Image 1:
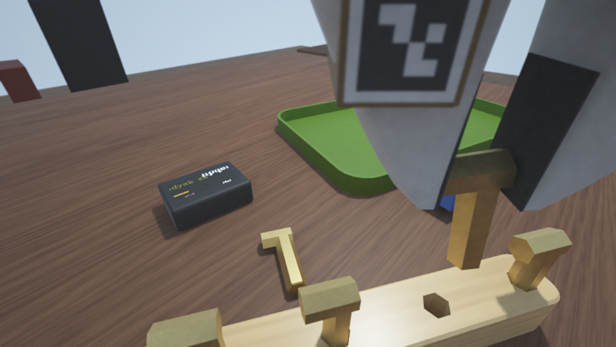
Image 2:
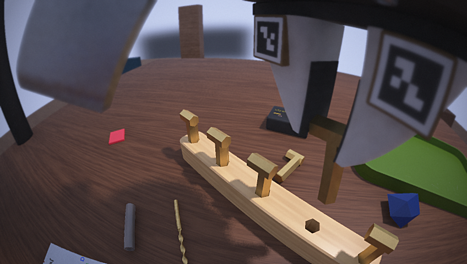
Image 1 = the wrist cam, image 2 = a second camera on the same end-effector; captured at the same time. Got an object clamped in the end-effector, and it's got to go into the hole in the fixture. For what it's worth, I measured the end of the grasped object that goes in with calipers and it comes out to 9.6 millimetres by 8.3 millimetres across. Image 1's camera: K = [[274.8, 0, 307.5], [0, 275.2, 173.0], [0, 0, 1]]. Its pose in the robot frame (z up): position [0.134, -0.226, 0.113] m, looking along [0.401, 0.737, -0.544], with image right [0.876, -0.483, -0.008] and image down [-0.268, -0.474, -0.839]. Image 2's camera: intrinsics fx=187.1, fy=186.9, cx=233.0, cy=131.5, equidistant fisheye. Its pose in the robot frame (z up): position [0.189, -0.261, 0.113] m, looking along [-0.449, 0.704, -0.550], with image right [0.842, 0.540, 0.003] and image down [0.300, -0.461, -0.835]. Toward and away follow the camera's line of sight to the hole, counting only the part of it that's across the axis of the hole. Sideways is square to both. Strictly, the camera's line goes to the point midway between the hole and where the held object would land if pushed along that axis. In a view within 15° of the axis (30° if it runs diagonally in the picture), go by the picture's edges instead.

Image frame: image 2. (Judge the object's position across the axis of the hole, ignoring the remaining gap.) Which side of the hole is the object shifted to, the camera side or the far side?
The camera side, 2.8 mm.
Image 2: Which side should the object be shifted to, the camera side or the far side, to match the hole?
The far side, 2.8 mm.
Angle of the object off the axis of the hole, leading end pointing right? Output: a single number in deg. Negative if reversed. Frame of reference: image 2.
11
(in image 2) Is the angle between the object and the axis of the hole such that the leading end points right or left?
right
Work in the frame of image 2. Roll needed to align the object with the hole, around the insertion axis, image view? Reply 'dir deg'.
ccw 16
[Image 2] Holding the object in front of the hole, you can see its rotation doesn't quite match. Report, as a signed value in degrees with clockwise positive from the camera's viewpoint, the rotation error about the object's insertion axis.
+16 degrees
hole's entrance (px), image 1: (436, 305)
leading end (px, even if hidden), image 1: (463, 258)
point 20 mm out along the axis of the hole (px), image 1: (451, 268)
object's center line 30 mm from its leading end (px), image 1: (479, 178)
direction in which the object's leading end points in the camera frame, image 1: [0.20, 0.79, 0.58]
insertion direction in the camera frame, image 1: [0.01, 0.84, 0.54]
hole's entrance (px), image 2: (312, 225)
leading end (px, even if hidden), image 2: (326, 198)
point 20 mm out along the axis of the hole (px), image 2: (324, 206)
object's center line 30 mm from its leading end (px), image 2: (338, 140)
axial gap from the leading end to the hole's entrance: 28.7 mm
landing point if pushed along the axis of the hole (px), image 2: (308, 228)
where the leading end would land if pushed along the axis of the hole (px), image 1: (438, 313)
